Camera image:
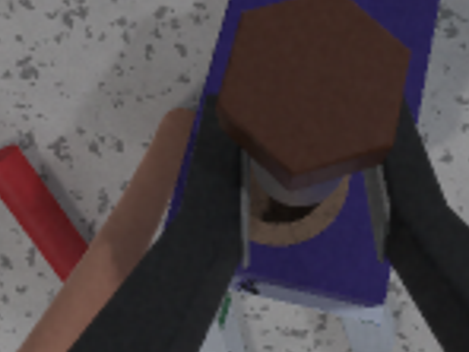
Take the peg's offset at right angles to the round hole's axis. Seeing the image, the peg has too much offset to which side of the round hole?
The right
